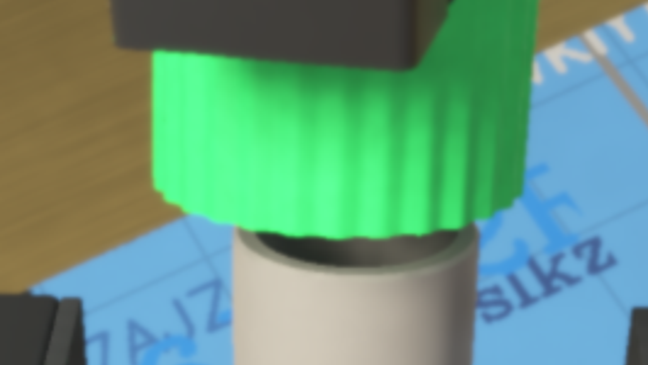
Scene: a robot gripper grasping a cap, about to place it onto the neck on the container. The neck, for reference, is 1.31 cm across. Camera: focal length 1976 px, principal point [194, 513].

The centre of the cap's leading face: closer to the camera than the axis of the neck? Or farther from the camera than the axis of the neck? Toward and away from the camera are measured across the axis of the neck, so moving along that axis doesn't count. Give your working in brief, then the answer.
Leading end at [338, 179], neck at [356, 227]
Gap along the axis ≈ 3.4 mm
Pushed straight on, it lands at [336, 241]
Its miss has a component of 13.5 px closer to the camera
Scale that way ≈ 7.28 px/mm
Offset = 13.5 / 7.28 = 1.9 mm
Final answer: Closer
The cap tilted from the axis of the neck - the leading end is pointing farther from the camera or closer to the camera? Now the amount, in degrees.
4 degrees closer
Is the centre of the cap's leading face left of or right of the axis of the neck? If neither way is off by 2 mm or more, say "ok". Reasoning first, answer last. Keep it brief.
Leading end at [338, 179], neck at [356, 227]
Gap along the axis ≈ 3.4 mm
Pushed straight on, it lands at [336, 241]
Its miss has a component of 18.8 px left
Scale that way ≈ 19.19 px/mm
Offset = 18.8 / 19.19 = 1.0 mm
Final answer: ok
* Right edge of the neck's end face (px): [480, 229]
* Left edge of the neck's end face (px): [232, 226]
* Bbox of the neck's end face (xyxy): [232, 183, 480, 277]
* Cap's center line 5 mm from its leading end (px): [341, 82]
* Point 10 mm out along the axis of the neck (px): [360, 41]
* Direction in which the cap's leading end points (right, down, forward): [0.00, 0.90, 0.44]
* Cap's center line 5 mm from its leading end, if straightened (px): [340, 84]
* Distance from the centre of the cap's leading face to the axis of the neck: 2.1 mm
